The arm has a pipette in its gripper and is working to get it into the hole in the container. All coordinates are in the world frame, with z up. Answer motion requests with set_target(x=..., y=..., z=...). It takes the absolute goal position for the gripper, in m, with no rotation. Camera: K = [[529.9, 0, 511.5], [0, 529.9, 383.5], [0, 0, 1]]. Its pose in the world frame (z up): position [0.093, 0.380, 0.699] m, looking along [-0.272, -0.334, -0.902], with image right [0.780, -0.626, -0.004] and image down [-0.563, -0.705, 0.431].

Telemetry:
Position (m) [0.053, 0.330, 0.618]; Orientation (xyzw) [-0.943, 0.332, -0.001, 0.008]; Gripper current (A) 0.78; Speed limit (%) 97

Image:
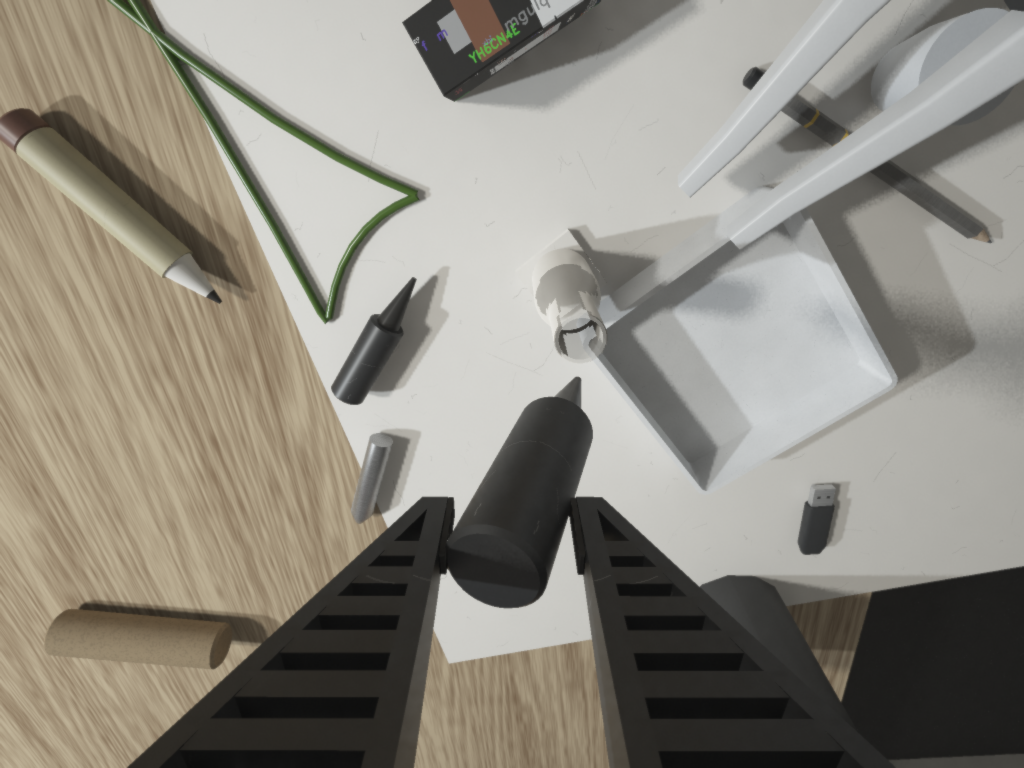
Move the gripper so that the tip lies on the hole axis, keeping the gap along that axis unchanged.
set_target(x=0.056, y=0.327, z=0.618)
